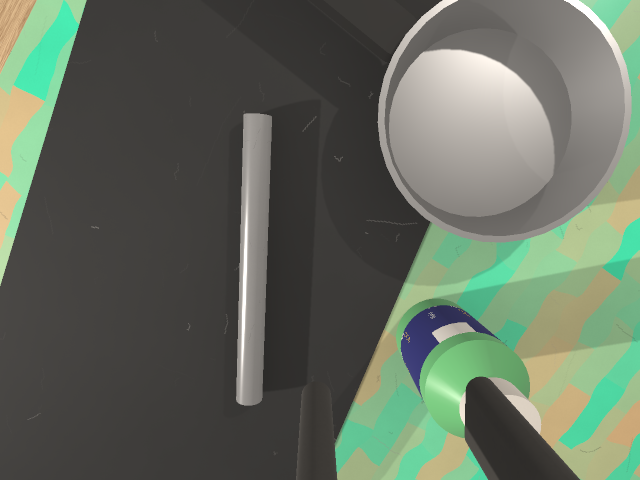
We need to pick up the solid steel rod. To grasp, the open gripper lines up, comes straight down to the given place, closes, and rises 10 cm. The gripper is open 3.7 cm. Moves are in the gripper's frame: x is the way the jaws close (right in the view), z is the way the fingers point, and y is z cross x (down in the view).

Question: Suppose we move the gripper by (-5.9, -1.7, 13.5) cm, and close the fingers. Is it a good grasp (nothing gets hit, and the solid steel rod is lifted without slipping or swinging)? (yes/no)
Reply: no

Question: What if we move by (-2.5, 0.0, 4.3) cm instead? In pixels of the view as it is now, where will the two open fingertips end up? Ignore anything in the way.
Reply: (261, 355) and (358, 352)

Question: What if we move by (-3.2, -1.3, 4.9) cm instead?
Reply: (243, 318) and (338, 316)
